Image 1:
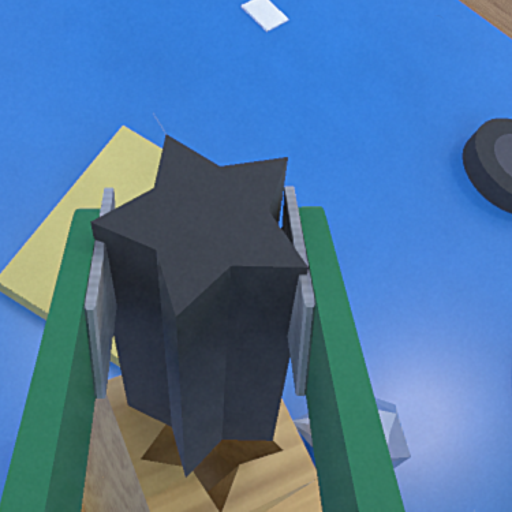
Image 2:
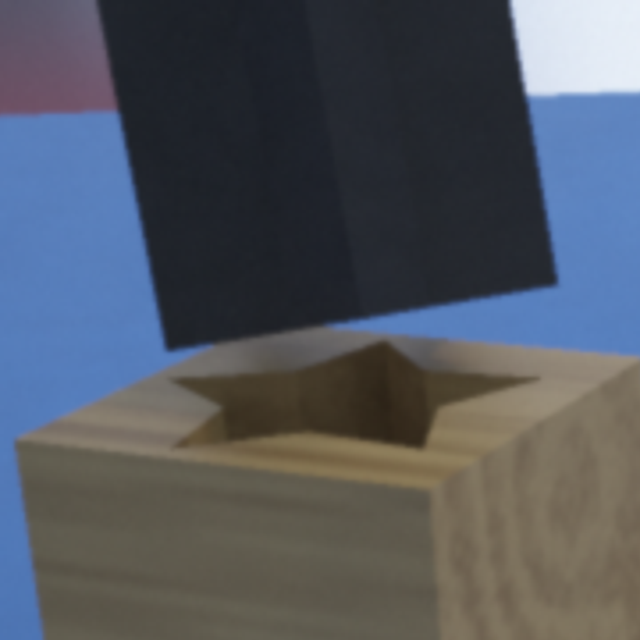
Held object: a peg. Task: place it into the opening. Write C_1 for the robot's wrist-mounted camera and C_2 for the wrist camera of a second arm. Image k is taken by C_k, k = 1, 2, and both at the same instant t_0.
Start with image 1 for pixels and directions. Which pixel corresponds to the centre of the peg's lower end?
(205, 399)

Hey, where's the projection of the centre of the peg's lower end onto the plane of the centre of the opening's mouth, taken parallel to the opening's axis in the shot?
(199, 406)

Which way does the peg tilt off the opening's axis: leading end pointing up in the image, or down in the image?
down

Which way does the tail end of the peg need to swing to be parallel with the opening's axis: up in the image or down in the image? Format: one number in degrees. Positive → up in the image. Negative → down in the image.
-3

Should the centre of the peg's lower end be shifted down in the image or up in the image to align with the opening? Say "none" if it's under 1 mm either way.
down

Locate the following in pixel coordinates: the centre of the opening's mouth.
(211, 429)

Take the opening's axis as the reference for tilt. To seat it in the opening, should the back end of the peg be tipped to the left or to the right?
right

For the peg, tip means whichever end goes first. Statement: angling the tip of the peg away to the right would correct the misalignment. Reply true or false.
false

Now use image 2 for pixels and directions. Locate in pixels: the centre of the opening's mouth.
(338, 397)

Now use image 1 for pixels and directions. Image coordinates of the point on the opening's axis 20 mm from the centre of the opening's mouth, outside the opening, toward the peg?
(234, 405)

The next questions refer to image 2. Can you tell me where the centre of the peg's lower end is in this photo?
(363, 319)

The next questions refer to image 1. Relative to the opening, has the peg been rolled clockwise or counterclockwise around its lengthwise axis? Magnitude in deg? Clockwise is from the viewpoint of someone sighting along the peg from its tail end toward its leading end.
21° clockwise

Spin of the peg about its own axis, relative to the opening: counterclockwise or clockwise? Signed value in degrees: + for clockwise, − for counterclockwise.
21

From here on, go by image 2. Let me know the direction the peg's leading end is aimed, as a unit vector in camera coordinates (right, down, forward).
[0.16, 0.96, 0.21]

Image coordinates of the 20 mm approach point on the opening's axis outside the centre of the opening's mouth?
(318, 181)

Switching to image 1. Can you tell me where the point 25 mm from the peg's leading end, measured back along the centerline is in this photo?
(205, 357)

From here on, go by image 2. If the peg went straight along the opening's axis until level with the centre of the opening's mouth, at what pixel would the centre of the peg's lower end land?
(368, 378)

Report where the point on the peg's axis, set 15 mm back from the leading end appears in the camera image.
(334, 157)

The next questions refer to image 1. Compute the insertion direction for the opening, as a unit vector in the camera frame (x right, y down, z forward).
[-0.27, 0.58, 0.77]

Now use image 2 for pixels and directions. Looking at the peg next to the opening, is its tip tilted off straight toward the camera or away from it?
Its tip is tilted off toward the camera.

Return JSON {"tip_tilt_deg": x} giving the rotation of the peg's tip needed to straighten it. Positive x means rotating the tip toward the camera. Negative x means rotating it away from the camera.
{"tip_tilt_deg": -14}
